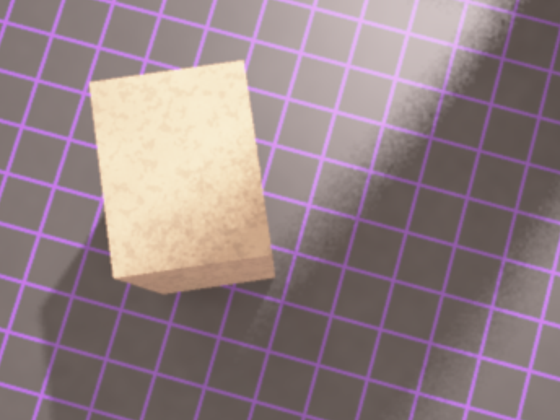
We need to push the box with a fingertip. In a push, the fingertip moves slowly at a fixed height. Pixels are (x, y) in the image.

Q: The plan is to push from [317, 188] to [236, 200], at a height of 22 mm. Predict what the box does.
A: It slides along with almost no turn.

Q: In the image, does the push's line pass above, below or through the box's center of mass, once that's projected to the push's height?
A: Through it

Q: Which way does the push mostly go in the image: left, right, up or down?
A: left
